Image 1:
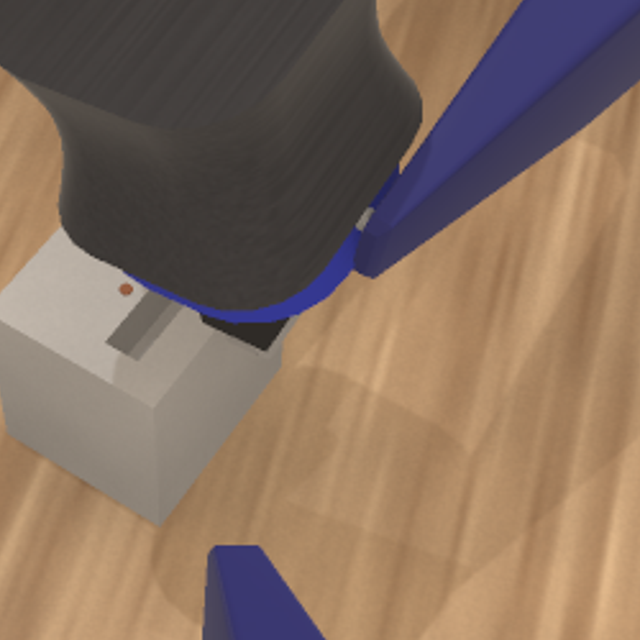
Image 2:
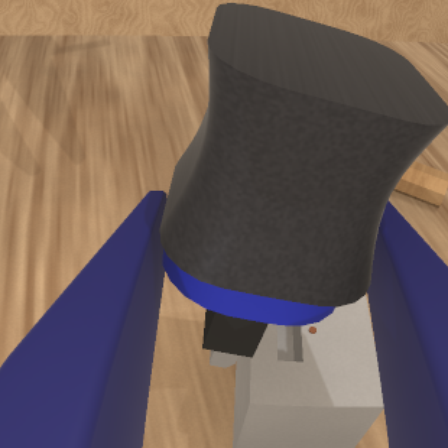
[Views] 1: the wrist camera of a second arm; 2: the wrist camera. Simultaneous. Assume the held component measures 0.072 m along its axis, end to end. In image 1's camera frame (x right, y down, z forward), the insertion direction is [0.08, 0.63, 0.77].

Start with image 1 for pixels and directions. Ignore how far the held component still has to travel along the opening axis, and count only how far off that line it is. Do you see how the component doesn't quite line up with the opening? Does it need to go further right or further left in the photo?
It needs to go further left.
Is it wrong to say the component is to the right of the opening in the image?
No
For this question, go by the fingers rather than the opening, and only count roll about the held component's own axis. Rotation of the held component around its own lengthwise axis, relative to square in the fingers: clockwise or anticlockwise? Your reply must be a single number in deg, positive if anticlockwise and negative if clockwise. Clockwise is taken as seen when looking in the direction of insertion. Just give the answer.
1
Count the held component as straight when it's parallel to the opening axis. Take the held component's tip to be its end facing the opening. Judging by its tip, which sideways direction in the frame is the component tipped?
Right
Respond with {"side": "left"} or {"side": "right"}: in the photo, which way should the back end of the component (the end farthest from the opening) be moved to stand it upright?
{"side": "right"}
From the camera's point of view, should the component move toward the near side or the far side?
Toward the far side.
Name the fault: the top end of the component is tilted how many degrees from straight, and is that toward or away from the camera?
2 degrees toward the camera
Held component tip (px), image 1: (282, 320)
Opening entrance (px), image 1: (158, 307)
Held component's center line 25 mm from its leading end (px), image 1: (254, 217)
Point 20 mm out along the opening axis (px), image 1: (154, 222)
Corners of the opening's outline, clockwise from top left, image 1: (177, 256), (210, 273), (138, 361), (104, 342)
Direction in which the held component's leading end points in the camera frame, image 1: [0.26, 0.60, 0.75]
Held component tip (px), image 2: (218, 345)
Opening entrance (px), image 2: (289, 329)
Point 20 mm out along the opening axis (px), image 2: (306, 277)
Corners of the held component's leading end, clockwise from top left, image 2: (212, 323), (227, 326), (225, 368), (209, 365)
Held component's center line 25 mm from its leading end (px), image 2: (247, 269)
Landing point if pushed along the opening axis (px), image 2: (218, 347)
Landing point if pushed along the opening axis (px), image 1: (282, 325)
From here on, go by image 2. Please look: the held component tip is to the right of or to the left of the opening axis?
Left
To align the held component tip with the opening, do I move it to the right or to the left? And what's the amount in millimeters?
Right, 15.1 mm
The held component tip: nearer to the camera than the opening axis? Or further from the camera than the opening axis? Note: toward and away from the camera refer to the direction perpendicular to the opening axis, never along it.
Nearer
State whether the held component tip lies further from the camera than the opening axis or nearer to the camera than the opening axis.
Nearer
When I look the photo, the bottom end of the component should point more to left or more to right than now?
right
